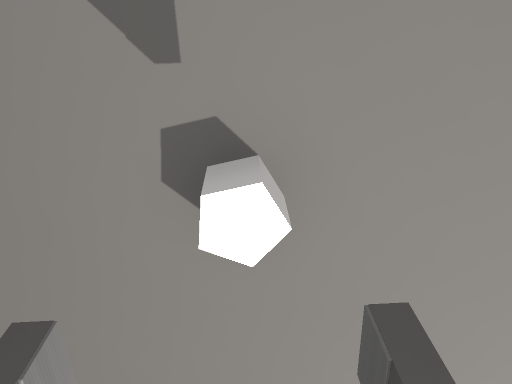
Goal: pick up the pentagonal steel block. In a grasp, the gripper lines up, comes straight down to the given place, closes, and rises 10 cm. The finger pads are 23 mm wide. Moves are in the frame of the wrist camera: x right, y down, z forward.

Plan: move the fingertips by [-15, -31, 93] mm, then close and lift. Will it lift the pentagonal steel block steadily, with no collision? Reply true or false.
false

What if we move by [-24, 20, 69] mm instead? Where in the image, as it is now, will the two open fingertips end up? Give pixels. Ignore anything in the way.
[90, 335] and [261, 326]

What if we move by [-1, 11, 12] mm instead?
[86, 376] and [346, 362]

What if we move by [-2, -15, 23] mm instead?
[100, 274] and [335, 262]

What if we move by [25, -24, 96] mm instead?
[213, 226] and [359, 219]

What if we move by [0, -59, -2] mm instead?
[64, 118] and [362, 105]

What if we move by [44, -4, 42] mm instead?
[247, 294] and [449, 283]

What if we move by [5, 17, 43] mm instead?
[140, 354] and [342, 343]
